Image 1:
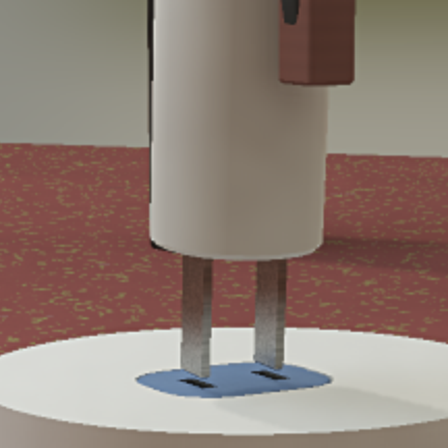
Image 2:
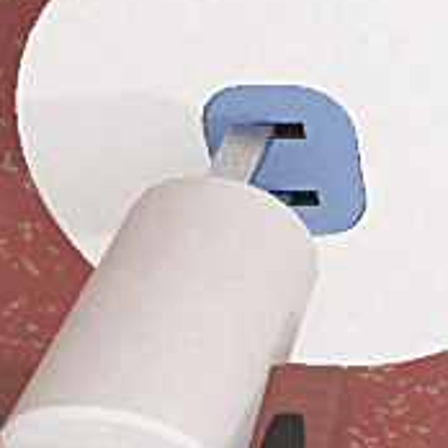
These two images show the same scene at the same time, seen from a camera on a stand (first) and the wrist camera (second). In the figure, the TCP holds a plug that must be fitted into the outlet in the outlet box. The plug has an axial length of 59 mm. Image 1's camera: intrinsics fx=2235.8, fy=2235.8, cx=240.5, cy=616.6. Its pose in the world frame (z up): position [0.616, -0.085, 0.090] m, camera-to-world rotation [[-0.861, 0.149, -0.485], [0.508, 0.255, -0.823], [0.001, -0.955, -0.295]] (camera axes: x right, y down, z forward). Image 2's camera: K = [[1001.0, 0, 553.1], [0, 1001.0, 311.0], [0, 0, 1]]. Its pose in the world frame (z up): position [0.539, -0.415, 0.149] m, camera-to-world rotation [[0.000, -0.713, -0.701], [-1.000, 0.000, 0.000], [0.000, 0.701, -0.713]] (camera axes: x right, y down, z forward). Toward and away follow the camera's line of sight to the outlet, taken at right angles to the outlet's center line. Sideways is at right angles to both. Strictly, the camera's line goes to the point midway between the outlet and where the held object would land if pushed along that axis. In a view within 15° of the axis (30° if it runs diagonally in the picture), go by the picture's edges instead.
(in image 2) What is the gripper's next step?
Swing the plug's back end 3 degrees to the right, pivoting on its leading end. Shift the plug 3.3 mm to the right and 0.7 mm away from the viewer. Then push it straight in.
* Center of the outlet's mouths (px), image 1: (234, 379)
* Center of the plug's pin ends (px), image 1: (231, 370)
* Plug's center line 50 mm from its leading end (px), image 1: (242, 27)
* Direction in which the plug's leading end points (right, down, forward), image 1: [-0.03, 0.94, 0.35]
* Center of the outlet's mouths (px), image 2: (286, 165)
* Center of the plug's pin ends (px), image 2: (264, 162)
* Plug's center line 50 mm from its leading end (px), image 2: (147, 420)
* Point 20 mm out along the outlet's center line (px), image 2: (259, 251)
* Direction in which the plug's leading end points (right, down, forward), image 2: [0.06, -0.70, 0.71]
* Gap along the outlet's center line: 2.0 mm
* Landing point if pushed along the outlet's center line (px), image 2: (266, 154)
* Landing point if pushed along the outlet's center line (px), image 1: (231, 383)
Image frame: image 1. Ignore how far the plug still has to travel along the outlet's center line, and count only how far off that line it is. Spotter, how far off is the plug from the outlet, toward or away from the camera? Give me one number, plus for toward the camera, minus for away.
+3.3 mm
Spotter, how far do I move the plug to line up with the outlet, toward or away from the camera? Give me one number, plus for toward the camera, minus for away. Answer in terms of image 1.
-3.3 mm
